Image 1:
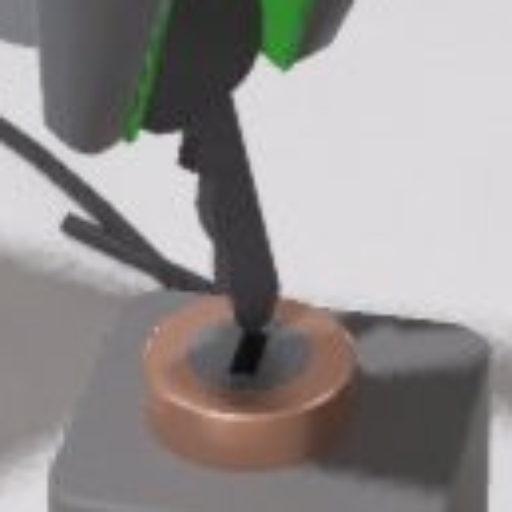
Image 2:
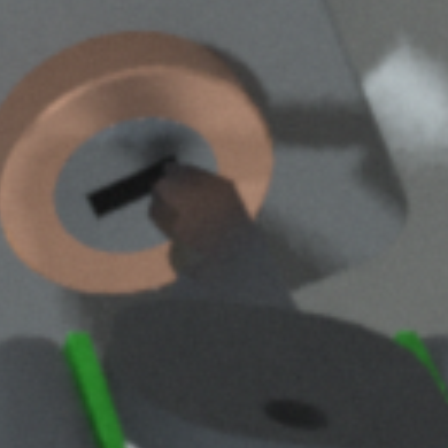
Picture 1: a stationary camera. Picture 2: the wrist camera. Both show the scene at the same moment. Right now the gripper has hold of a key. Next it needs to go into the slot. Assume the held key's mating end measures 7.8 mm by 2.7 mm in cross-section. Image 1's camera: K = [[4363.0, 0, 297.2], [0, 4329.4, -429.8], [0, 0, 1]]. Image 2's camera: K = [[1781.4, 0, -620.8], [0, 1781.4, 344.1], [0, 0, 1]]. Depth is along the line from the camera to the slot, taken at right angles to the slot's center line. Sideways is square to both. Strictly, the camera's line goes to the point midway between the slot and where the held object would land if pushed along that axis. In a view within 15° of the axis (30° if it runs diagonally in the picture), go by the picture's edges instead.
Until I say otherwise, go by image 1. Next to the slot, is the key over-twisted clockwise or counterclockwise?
clockwise
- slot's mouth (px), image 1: (249, 352)
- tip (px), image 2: (174, 177)
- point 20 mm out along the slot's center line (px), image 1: (247, 200)
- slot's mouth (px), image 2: (135, 186)
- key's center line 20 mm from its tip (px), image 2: (216, 273)
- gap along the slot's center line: 0.0015 m
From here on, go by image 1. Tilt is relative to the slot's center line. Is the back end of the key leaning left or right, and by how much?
Left, 11°
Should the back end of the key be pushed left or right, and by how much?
Right, 11°
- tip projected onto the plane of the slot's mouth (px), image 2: (169, 168)
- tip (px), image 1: (253, 324)
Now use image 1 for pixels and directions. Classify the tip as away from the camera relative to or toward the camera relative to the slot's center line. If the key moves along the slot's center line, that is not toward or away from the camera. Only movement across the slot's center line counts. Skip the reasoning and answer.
away
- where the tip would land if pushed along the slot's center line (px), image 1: (253, 336)
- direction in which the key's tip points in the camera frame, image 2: [0.22, -0.45, 0.86]
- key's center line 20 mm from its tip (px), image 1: (215, 176)
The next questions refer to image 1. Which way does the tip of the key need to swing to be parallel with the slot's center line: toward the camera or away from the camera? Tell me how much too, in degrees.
0 deg
